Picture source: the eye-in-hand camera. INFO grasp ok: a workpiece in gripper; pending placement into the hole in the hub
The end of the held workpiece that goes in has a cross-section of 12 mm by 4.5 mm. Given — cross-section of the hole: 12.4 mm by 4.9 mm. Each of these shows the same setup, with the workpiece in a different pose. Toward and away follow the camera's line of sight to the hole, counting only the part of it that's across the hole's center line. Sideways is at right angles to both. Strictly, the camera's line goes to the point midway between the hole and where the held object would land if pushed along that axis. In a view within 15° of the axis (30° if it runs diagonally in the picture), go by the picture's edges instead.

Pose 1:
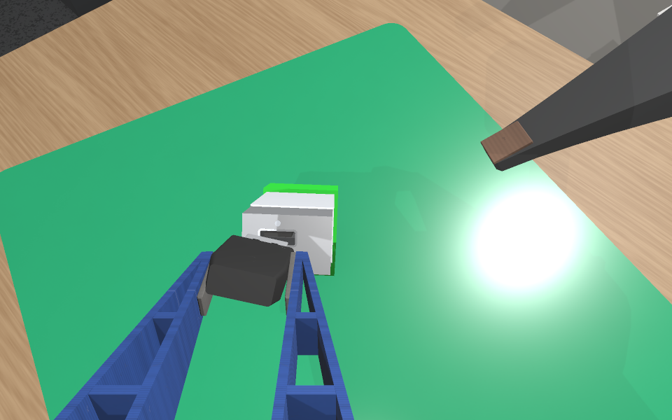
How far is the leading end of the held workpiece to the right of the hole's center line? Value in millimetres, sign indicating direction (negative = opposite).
0.3
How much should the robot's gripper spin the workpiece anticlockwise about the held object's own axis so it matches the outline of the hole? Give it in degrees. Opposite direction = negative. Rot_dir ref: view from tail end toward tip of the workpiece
11
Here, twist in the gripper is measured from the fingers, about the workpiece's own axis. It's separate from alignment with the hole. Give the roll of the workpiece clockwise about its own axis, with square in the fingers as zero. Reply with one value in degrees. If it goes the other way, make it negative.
13
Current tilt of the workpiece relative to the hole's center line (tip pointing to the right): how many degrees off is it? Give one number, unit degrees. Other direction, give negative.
0
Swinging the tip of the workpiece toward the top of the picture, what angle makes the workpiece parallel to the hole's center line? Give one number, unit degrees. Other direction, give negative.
0
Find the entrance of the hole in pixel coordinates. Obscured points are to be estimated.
(277, 237)

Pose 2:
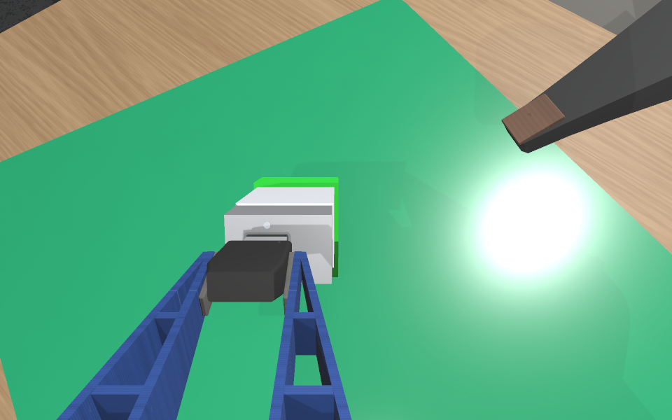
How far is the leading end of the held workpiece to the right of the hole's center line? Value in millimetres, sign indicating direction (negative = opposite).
0.0
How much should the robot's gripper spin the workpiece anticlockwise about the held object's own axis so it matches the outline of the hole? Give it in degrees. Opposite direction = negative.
0
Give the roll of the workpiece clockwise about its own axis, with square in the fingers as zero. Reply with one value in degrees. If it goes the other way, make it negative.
0
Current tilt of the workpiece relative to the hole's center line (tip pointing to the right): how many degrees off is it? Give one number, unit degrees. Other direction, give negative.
0
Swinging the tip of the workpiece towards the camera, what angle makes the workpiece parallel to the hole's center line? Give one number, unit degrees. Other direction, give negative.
0
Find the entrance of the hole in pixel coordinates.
(267, 242)

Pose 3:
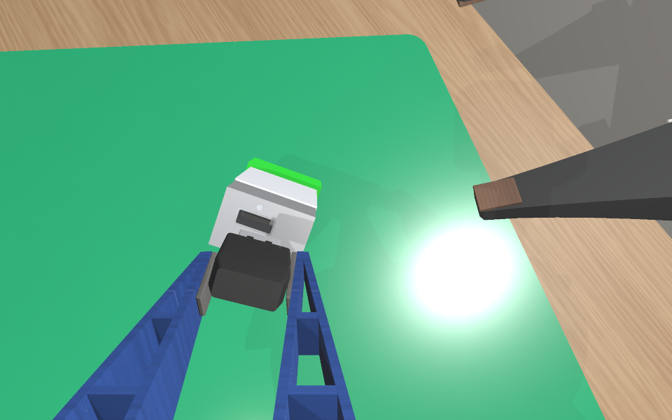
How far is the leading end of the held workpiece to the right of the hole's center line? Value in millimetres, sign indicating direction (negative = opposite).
4.1
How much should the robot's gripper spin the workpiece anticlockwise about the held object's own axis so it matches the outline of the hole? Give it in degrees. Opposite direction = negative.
-3
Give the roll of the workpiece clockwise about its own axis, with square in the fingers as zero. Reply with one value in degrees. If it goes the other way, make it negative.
17
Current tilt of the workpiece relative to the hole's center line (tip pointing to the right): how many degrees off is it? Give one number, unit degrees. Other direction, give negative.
-3
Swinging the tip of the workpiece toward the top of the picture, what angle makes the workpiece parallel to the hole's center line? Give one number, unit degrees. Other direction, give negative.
-1
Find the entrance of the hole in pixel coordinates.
(254, 221)

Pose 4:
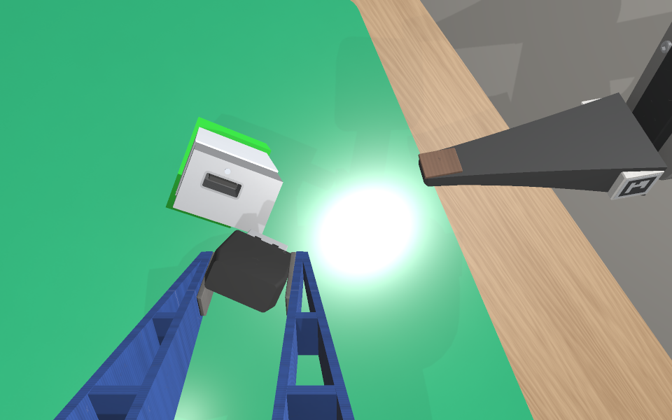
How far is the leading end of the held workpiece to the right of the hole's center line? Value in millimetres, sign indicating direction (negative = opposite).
11.4
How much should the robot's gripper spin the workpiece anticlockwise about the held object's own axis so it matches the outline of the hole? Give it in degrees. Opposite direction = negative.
2
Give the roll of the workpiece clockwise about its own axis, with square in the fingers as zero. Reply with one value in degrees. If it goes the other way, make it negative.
25
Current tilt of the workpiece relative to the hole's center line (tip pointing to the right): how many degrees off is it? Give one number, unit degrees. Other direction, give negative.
14
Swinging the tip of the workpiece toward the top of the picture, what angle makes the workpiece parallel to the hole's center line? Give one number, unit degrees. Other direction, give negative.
6
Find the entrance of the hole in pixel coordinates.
(222, 185)

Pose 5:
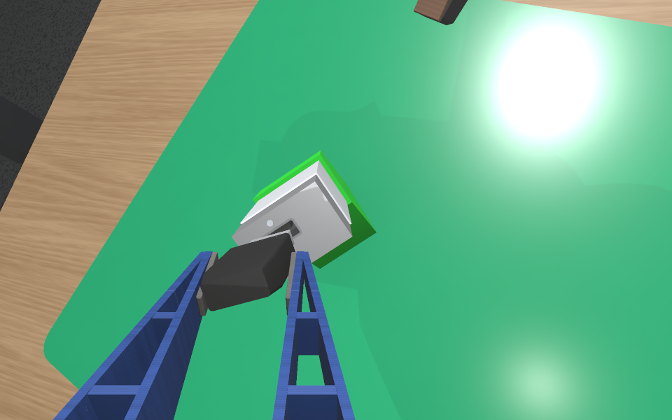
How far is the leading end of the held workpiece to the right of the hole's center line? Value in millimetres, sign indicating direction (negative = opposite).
-1.2
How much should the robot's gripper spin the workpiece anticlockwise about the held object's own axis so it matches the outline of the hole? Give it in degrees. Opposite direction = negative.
17
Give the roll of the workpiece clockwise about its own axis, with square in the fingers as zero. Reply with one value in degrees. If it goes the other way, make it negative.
-17
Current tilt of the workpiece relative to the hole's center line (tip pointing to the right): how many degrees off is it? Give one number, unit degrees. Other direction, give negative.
5
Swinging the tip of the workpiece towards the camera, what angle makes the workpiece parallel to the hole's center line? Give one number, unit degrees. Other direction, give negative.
-3
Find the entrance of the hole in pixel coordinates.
(279, 236)

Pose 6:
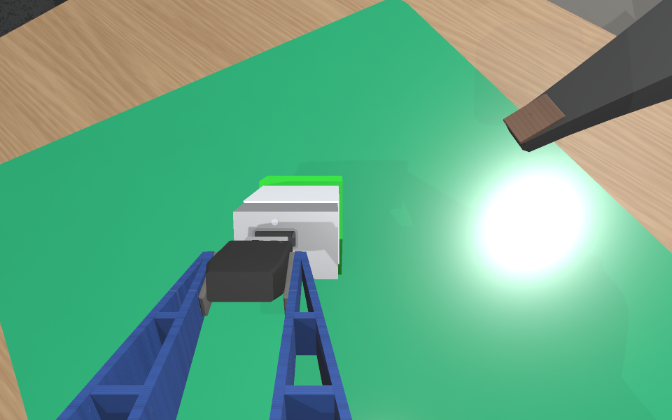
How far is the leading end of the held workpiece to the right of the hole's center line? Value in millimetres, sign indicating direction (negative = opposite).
-1.2
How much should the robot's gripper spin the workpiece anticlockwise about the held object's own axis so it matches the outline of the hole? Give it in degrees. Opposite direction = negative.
0
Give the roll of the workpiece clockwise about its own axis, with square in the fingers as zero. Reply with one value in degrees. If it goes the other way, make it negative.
0
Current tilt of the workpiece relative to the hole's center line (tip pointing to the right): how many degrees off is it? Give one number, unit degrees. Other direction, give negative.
1
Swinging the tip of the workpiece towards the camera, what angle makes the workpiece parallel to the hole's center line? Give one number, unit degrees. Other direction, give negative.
0
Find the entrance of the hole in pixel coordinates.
(275, 238)

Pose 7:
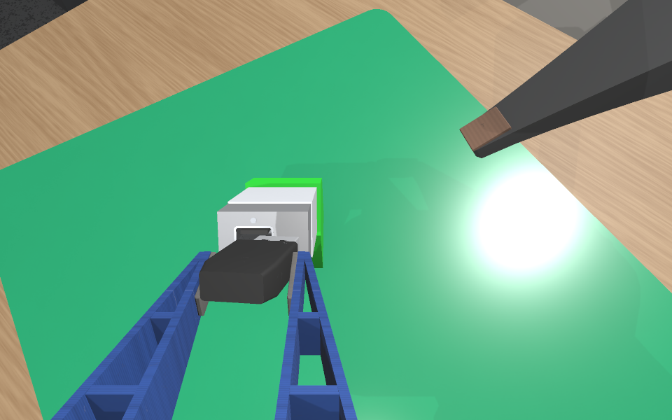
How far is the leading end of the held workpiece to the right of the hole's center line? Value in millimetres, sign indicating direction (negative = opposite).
12.2
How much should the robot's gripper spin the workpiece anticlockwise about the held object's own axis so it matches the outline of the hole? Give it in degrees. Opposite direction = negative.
0
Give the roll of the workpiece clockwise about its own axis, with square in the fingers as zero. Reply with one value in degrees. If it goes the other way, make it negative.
0
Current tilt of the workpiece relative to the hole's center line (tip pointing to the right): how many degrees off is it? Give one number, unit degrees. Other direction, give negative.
9
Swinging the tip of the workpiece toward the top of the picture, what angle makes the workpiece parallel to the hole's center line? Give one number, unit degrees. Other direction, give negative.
0
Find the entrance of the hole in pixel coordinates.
(253, 235)

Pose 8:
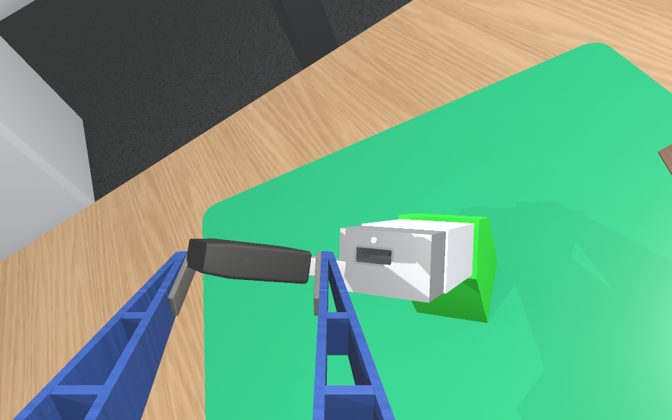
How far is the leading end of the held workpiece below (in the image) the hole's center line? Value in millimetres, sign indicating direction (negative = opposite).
0.1
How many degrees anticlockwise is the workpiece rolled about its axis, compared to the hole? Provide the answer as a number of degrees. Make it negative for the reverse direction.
0
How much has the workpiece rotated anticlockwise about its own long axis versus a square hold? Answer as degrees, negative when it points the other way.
-14
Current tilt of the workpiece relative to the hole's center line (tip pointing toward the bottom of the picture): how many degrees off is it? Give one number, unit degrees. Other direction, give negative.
18
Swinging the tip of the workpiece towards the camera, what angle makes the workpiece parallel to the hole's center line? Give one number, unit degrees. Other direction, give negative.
-27
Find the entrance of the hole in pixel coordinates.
(373, 256)
